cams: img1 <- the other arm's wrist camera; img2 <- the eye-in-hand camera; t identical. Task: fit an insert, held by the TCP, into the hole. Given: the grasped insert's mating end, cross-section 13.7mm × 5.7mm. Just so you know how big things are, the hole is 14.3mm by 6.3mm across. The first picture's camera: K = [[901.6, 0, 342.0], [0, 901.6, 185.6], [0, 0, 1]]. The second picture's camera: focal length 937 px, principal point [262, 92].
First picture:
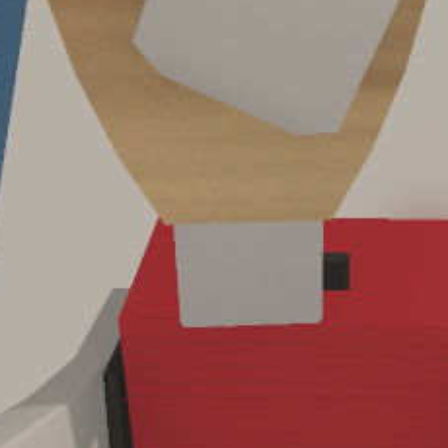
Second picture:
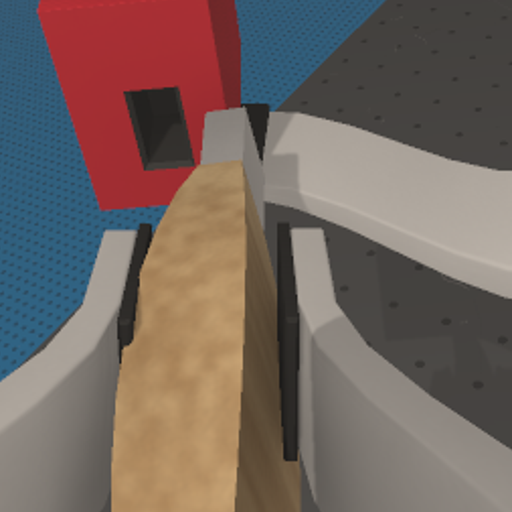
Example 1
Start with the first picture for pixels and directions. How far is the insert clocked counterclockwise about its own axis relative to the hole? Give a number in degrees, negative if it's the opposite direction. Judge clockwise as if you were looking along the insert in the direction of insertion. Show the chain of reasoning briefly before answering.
Across its leading end, its midline runs from [186, 312] to [317, 307]
Matched to the hole, that would run from [187, 308] to [317, 311]
So it's rolled about 6° counterclockwise
Answer: 6

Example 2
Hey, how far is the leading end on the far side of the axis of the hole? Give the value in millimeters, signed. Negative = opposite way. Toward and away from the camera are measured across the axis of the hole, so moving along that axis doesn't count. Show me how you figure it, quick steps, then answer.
The first picture: leading end at [252, 310], hole at [279, 269]
The second picture: leading end at [236, 142], hole at [160, 130]
Let g be the gap along the axis, d the offset away from the first picture's camera, and s the offset to the right in the first picture
s ≈ -2.9 mm
In the first picture it looks -4.0 mm out along the axis: 0.84 g + 0.53 d + 0.01 s = -4.0
In the second picture it looks 10.9 mm across the axis (right is positive): -0.94 d - 0.33 s = 10.9
Solving: g = 1.9 mm, d = -10.6 mm
Answer: -10.6

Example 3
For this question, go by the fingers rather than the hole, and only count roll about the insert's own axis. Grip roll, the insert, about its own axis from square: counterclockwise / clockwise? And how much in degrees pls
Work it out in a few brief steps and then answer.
Across its leading end, its midline runs from [186, 312] to [317, 307]
Square in the fingers, that would run from [189, 305] to [316, 315]
So it's rolled about 12° counterclockwise
Answer: Counterclockwise, 12°

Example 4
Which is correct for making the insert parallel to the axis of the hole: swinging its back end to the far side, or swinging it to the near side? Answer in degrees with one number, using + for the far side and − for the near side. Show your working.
Leading end at [252, 310]
10 mm back along its center line: [249, 221]
If it were straight, that would be at [249, 223]
The difference has a component of 1.9 px to the far side
At about 5.14 px/mm, that's 1.9 / 5.14 = 0.4 mm
Its back end leans asin(0.4 / 10) = 2° that way, so its leading end points to the near side
Answer: -2
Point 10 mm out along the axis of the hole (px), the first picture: [277, 190]
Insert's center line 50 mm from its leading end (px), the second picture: [217, 482]
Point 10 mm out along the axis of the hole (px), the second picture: [156, 180]
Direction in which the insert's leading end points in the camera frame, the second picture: [0.02, -0.66, 0.75]
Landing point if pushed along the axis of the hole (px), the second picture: [236, 133]
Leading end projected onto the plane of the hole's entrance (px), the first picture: [253, 326]

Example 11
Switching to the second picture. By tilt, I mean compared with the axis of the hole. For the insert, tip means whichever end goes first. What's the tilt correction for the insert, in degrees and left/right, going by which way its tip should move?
2° left
